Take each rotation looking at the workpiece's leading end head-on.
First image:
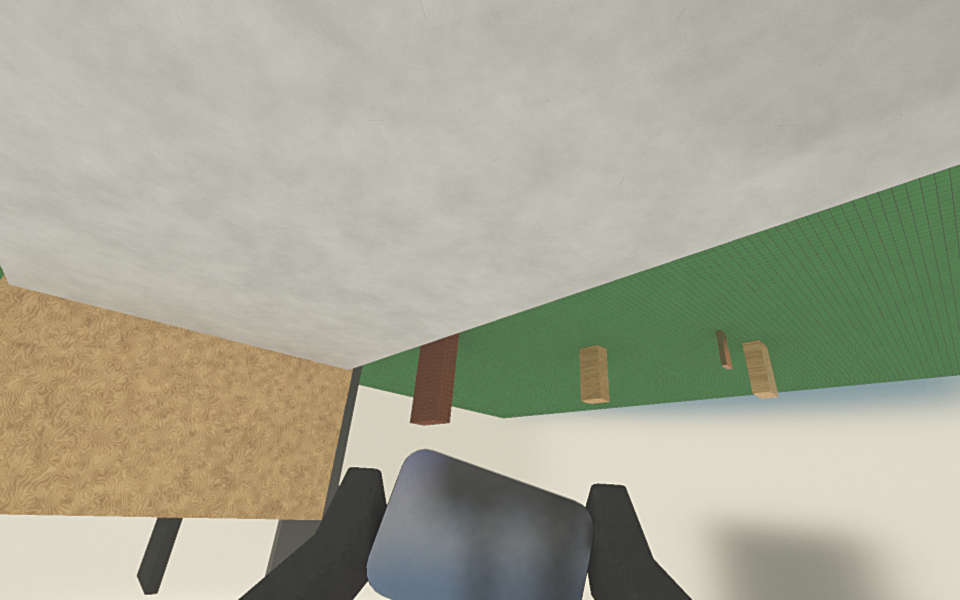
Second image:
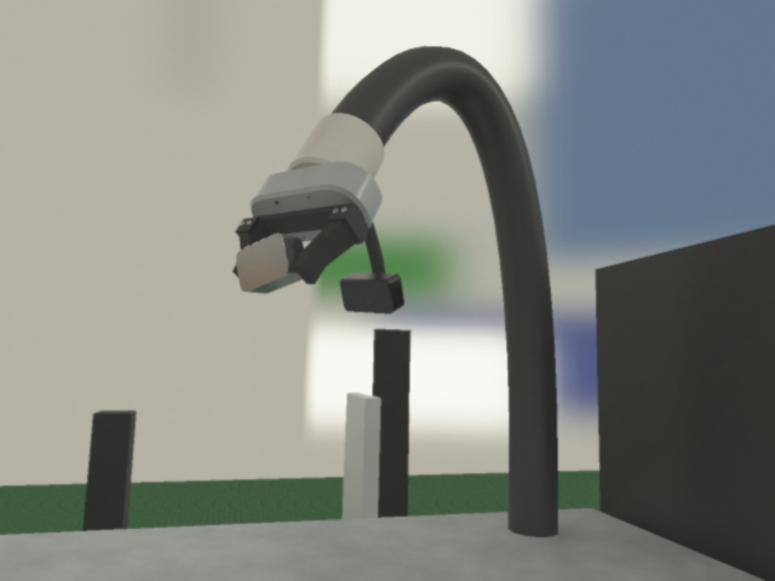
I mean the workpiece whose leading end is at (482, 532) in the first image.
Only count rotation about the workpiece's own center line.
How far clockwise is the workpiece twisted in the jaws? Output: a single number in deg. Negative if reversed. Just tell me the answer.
-15
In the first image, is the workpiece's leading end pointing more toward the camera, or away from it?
Away
